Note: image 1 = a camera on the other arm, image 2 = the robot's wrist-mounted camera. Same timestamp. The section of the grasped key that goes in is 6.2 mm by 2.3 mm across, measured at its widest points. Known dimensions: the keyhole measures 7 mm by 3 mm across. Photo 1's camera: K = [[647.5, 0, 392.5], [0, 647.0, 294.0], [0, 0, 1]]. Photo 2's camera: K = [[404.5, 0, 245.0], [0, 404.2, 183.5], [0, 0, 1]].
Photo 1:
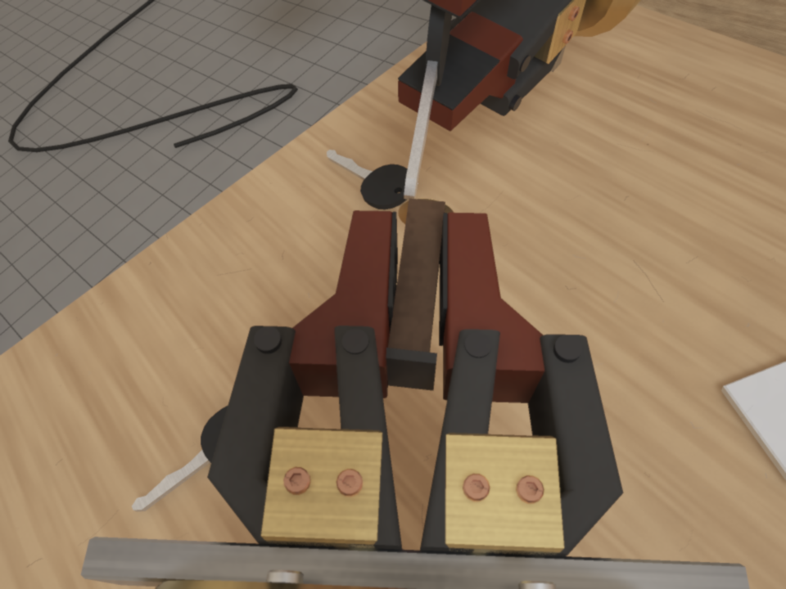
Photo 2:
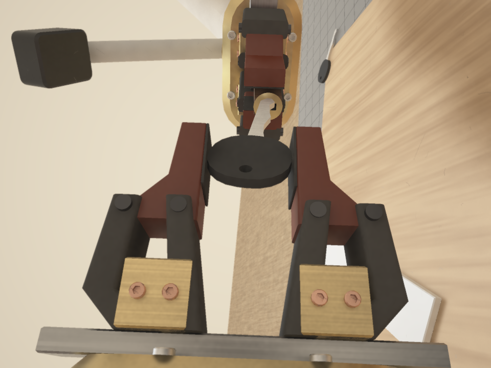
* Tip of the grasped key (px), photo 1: [409, 197]
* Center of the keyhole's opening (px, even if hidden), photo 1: [426, 215]
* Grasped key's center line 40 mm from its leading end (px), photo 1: [436, 46]
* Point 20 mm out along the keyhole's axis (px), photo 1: [435, 143]
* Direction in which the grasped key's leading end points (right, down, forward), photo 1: [-0.17, 0.94, -0.31]
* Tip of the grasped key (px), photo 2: [269, 101]
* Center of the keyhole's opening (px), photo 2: [267, 106]
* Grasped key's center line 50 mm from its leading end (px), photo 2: [247, 166]
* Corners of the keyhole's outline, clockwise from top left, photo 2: [259, 103], [276, 103], [276, 110], [259, 109]
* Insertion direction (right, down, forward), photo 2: [0.02, -0.54, 0.84]
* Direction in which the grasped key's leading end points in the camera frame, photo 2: [0.18, -0.57, 0.81]
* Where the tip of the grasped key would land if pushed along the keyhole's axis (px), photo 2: [268, 97]
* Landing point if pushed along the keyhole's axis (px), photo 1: [406, 214]

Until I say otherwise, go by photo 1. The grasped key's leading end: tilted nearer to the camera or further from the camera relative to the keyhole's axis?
Further

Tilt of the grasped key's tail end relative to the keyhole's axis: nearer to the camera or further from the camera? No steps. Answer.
Nearer

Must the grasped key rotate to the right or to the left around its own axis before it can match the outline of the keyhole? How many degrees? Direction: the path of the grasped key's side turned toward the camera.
0°

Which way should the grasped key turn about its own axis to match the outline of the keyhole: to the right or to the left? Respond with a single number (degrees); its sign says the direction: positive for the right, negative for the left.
0

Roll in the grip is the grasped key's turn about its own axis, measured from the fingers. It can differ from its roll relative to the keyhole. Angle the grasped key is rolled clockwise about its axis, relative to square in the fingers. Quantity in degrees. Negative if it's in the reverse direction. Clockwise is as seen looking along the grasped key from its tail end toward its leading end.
-1

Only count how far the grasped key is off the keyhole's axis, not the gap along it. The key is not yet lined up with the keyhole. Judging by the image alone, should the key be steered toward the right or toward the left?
Toward the right

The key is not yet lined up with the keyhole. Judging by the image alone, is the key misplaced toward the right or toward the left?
Toward the left

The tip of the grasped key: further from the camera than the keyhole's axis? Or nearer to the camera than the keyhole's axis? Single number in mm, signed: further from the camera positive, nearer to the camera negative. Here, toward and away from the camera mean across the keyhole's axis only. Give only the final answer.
+0.4
